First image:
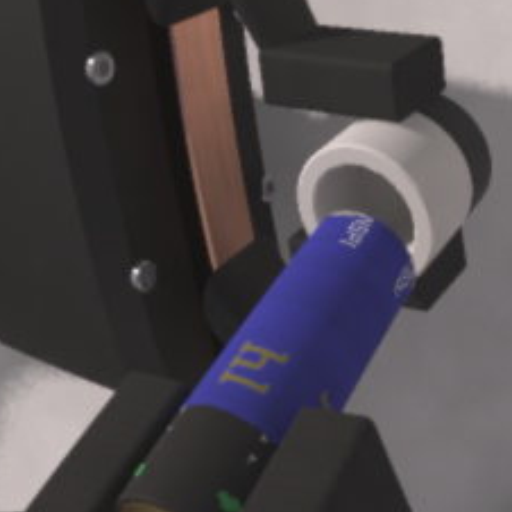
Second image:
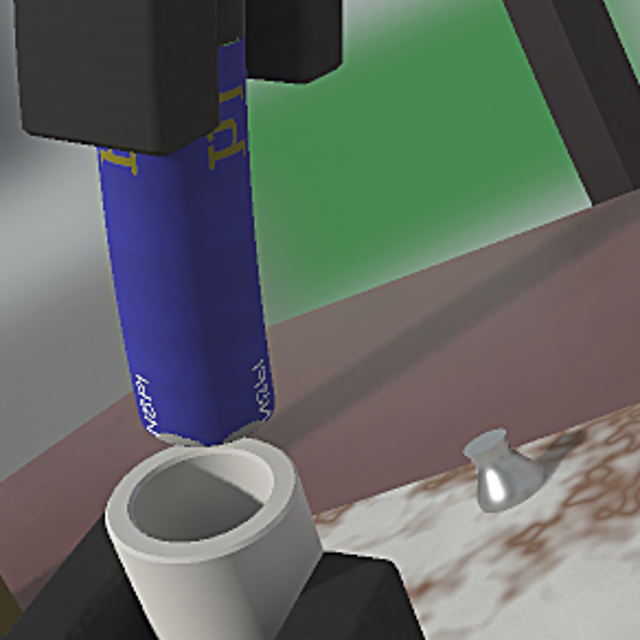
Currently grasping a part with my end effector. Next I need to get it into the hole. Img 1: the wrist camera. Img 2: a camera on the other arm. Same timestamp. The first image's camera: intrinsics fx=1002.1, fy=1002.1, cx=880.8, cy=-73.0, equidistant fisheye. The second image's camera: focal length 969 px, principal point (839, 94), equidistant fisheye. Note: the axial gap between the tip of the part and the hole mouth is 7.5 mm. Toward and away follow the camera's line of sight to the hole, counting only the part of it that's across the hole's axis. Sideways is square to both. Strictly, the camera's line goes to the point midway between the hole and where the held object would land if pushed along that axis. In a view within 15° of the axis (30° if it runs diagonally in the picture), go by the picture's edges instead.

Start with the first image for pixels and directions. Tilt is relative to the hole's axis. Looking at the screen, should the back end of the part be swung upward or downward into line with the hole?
upward
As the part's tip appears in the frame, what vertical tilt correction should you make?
Tip tilted down
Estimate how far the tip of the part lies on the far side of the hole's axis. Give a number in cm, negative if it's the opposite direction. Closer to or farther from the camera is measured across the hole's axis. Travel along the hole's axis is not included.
-0.19
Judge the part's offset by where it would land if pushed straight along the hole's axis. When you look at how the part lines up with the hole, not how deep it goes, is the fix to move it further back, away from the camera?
Yes
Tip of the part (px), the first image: (365, 256)
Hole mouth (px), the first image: (363, 218)
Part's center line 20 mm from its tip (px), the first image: (299, 356)
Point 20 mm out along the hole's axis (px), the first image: (290, 291)
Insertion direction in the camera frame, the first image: [-0.01, -0.18, 0.98]
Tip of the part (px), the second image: (207, 409)
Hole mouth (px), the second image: (199, 492)
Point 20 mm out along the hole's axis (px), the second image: (141, 310)
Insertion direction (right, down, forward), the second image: [0.00, 0.97, 0.25]
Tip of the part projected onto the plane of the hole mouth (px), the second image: (228, 472)
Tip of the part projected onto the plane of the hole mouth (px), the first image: (389, 230)
